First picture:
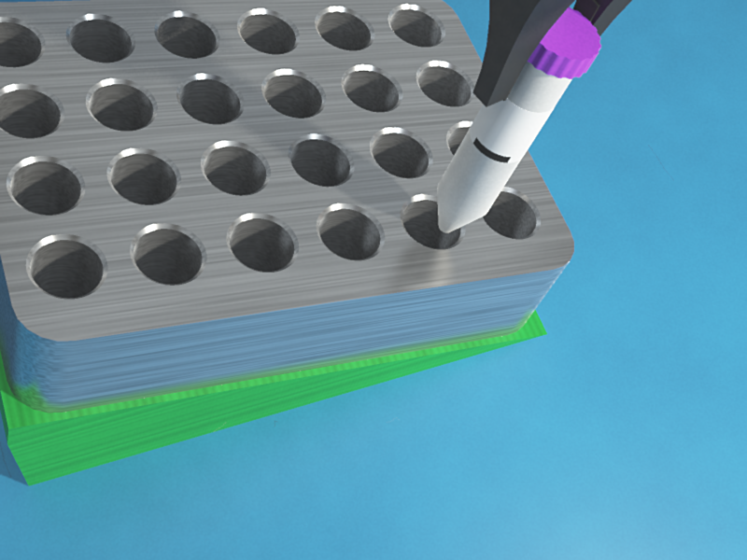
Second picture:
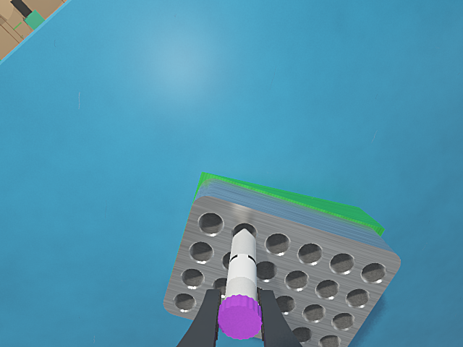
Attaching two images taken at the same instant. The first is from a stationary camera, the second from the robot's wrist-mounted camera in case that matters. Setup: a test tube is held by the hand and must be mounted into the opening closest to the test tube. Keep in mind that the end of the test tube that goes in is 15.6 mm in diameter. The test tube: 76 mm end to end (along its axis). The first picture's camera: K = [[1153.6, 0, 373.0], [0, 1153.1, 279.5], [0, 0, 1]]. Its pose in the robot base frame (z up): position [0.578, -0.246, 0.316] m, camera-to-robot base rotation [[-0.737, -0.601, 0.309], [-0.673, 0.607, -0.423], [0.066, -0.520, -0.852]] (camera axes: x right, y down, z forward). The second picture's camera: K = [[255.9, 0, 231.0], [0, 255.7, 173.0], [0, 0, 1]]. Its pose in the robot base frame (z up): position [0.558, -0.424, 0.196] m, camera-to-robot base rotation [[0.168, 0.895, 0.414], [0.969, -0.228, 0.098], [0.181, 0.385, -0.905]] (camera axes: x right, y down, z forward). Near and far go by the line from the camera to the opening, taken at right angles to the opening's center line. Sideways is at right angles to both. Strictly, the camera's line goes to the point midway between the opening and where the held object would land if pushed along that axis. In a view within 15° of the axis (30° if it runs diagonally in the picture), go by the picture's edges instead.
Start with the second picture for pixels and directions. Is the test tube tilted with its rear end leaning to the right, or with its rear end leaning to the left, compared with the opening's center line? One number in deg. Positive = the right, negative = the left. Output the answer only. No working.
-2
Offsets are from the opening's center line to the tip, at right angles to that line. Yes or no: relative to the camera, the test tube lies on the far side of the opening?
No
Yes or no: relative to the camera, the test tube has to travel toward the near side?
No
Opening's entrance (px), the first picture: (432, 221)
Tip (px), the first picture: (445, 227)
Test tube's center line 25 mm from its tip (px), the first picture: (479, 170)
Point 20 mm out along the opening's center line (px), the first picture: (456, 177)
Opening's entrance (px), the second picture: (244, 234)
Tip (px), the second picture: (244, 231)
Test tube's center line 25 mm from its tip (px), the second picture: (243, 252)
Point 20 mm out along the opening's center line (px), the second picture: (244, 251)
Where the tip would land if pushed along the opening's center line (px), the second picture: (244, 229)
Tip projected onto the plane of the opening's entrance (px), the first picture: (442, 232)
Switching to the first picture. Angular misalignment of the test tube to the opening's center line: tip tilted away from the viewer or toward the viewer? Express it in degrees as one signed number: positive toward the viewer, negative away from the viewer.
2
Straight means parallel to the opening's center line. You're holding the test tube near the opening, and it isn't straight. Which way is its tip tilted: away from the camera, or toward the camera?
toward
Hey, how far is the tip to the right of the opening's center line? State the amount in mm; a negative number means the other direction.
3.8
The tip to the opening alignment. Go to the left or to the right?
Left
